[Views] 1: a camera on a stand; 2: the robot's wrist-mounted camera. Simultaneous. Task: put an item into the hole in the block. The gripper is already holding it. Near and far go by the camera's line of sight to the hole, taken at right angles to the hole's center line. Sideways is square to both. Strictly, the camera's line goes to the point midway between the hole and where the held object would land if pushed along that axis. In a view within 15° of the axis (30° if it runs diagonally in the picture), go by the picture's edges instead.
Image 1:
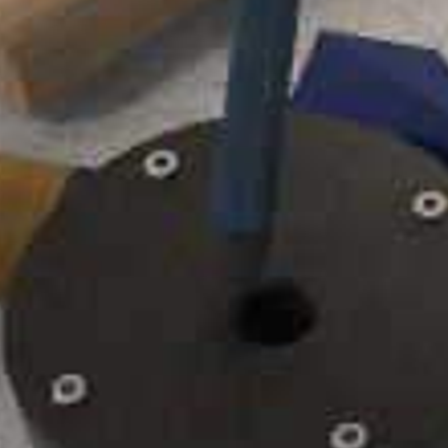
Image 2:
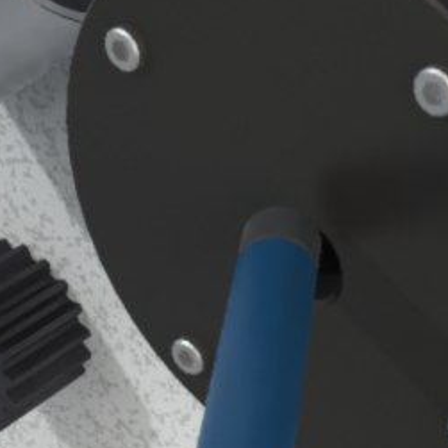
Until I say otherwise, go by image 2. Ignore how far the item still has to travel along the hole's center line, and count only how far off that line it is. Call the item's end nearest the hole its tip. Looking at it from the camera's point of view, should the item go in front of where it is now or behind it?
behind
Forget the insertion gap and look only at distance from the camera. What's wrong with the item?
Too close to the camera.
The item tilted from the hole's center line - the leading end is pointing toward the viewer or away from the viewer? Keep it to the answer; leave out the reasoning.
away
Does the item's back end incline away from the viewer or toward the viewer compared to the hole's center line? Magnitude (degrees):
toward, 24°
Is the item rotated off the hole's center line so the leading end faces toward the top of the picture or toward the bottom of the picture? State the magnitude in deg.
up, 22°
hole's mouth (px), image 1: (274, 311)
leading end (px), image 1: (235, 272)
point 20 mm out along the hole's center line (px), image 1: (258, 230)
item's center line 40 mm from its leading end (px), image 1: (265, 30)
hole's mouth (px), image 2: (297, 262)
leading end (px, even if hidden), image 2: (282, 236)
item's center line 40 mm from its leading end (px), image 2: (248, 431)
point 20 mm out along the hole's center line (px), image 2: (199, 331)
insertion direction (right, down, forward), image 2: [0.51, -0.49, 0.71]
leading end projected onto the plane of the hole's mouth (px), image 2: (306, 219)
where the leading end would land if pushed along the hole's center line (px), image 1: (240, 292)
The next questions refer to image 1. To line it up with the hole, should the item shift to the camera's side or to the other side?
the camera's side
